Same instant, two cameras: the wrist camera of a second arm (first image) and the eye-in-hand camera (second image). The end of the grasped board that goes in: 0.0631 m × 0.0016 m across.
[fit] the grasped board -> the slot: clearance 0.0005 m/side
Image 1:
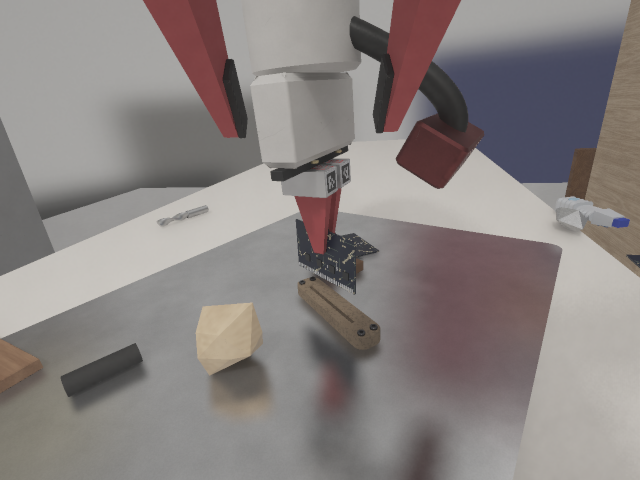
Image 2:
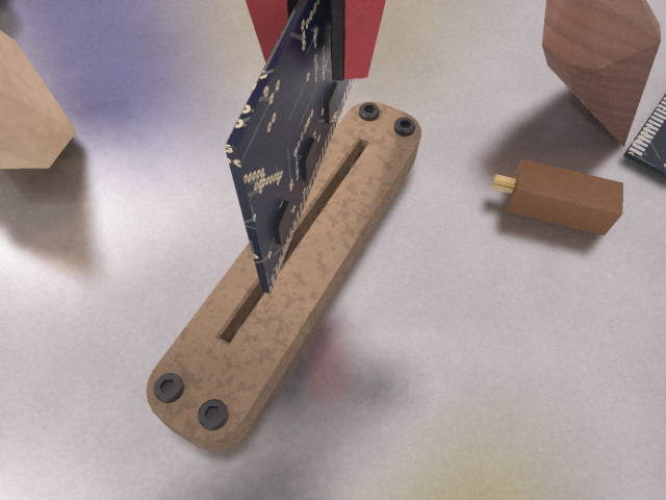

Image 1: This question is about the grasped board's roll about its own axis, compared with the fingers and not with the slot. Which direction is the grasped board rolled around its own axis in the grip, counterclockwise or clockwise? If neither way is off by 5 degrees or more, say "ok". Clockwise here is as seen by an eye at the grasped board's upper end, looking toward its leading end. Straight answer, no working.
clockwise
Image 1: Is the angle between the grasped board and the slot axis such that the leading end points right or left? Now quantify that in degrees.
left, 2 degrees
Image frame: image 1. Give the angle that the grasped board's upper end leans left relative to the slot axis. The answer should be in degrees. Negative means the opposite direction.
-2
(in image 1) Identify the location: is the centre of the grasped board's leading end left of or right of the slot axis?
left
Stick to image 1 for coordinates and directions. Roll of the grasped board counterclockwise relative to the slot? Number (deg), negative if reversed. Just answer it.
12
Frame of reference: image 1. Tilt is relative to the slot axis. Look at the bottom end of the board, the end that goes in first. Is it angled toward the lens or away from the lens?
away
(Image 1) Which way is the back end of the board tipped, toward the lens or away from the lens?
Toward the lens
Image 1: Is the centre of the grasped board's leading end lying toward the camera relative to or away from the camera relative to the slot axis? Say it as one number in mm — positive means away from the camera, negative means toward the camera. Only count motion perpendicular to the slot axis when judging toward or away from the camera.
5
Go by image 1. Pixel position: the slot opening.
(329, 302)
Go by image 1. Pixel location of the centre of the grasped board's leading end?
(325, 278)
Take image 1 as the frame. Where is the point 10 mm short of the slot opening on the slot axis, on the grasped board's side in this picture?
(328, 291)
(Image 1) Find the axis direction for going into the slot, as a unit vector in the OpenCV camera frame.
[0.07, 0.93, 0.37]
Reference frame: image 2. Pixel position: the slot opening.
(302, 227)
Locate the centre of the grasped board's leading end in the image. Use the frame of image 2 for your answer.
(318, 160)
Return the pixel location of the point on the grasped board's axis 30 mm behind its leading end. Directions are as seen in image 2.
(315, 46)
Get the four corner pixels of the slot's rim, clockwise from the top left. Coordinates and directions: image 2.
(360, 137), (369, 141), (229, 341), (219, 335)
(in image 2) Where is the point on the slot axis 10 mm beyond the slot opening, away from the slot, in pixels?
(302, 202)
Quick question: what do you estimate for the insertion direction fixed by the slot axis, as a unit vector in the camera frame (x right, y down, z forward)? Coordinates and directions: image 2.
[-0.03, 0.51, 0.86]
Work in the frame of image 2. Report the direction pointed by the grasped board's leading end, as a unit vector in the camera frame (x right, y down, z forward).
[-0.01, 0.47, 0.88]
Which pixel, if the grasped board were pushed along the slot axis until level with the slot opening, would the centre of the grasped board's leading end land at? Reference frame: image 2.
(317, 211)
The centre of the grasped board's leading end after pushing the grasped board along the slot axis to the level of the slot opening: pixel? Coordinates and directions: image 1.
(326, 298)
